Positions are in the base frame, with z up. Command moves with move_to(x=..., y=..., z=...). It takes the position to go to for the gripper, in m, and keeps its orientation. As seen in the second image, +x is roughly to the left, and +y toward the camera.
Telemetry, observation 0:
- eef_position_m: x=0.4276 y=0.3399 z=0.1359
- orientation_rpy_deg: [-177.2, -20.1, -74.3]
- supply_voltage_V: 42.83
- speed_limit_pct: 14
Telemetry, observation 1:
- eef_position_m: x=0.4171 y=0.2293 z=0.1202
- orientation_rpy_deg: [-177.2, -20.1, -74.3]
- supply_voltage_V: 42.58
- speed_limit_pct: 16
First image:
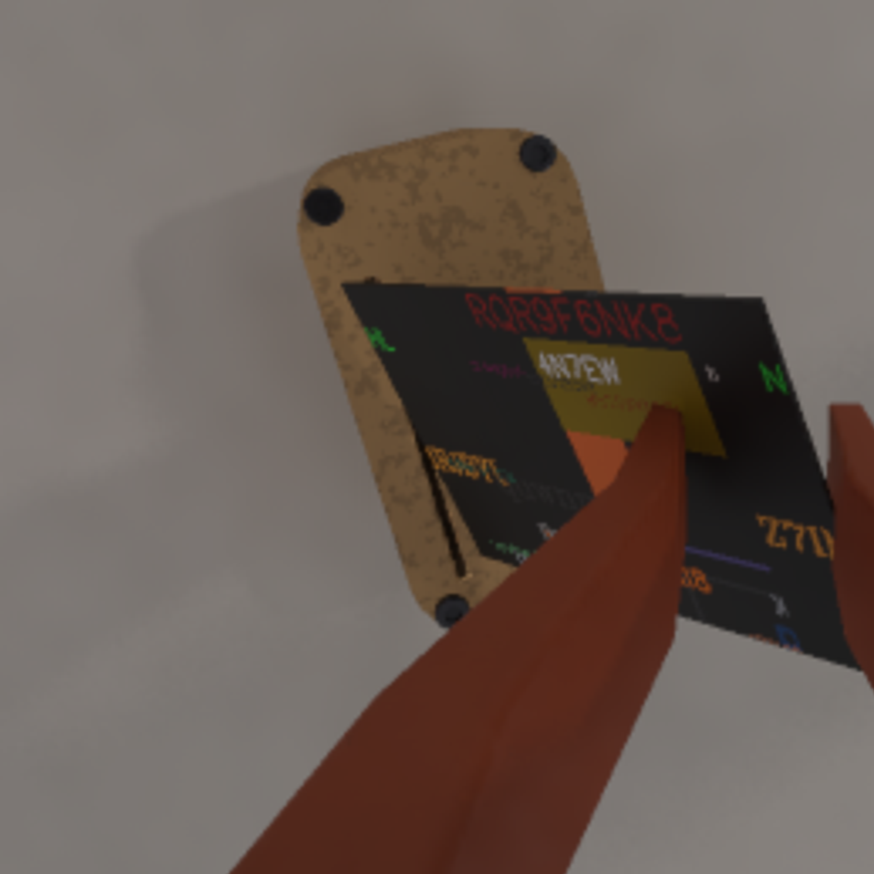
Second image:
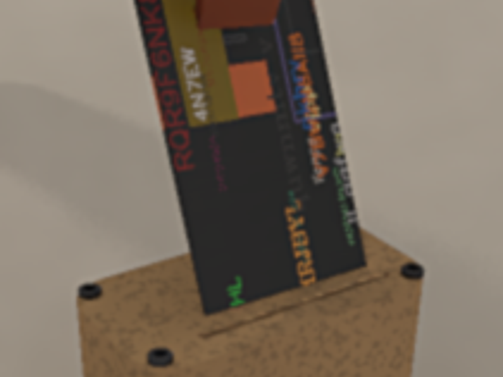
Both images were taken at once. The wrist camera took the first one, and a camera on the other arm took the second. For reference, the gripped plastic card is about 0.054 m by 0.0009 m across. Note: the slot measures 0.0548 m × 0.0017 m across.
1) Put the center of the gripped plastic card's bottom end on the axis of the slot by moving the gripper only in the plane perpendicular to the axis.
move_to(x=0.4149, y=0.2280, z=0.1202)

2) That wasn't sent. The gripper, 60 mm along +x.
move_to(x=0.4771, y=0.2293, z=0.1202)

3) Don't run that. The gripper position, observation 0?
x=0.4276 y=0.3399 z=0.1359
